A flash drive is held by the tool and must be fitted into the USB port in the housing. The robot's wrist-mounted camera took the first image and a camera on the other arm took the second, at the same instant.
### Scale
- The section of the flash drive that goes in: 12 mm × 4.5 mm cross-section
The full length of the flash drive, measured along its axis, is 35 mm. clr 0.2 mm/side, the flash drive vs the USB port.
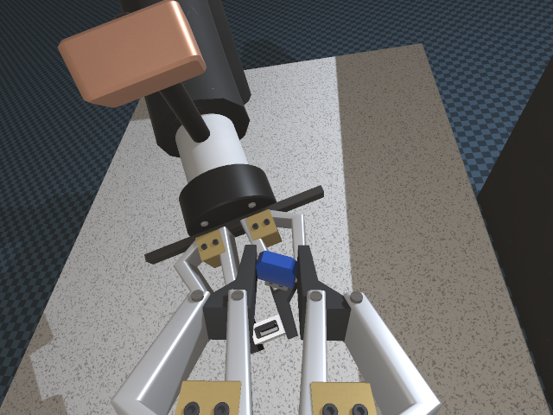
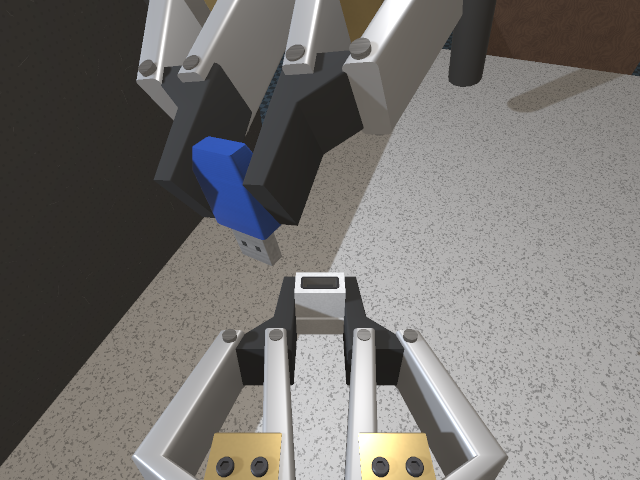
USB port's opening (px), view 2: (319, 282)
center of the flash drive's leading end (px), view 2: (262, 255)
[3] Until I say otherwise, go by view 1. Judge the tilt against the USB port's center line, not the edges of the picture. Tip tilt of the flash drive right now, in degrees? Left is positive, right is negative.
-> +8°
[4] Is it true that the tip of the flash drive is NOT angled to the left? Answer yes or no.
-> no
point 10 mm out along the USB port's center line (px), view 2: (319, 261)
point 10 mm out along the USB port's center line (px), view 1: (263, 328)
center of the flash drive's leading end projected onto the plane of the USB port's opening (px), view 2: (269, 317)
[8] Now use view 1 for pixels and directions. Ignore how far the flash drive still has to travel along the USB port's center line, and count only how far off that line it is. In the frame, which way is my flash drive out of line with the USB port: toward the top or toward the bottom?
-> top
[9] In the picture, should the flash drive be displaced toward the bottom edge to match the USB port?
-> Yes
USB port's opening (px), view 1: (266, 329)
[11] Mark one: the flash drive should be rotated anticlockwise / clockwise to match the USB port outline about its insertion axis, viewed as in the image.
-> anticlockwise
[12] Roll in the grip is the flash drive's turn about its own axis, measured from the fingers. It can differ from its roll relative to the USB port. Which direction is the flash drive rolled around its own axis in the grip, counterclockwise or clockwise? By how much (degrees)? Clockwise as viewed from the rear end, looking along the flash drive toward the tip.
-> 15° clockwise
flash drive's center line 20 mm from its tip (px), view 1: (277, 271)
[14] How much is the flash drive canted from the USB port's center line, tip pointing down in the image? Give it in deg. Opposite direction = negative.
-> 8
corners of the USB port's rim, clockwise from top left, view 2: (303, 277), (336, 277), (337, 287), (302, 287)
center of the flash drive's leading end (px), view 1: (276, 284)
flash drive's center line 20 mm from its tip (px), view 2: (240, 199)
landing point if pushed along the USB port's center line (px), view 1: (283, 291)
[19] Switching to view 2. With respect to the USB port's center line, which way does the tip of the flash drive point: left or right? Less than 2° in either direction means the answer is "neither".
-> right
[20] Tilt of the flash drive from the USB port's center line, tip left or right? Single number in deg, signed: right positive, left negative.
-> 11
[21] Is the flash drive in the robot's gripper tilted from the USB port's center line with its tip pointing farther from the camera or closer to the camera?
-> farther
